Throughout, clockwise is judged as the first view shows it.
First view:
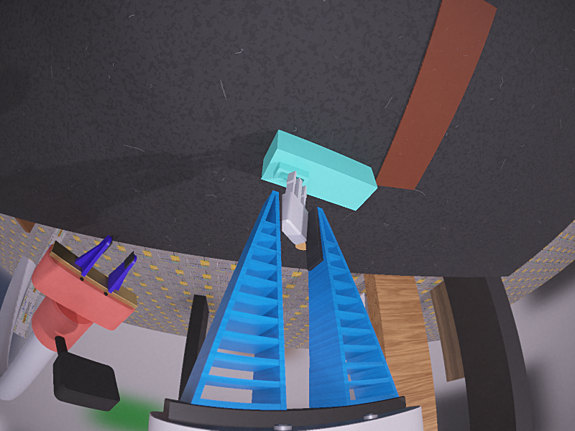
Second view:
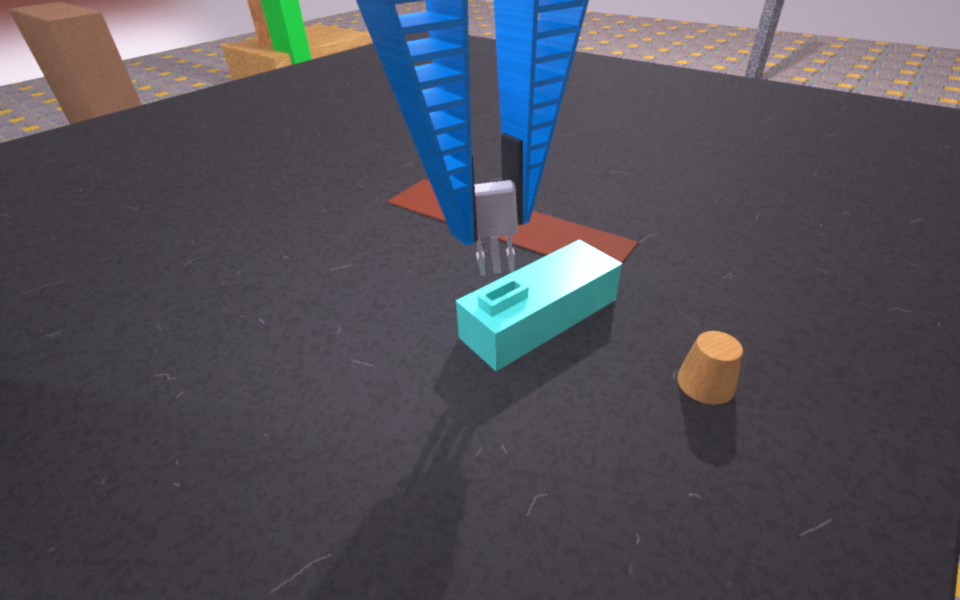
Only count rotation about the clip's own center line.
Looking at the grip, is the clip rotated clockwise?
Yes
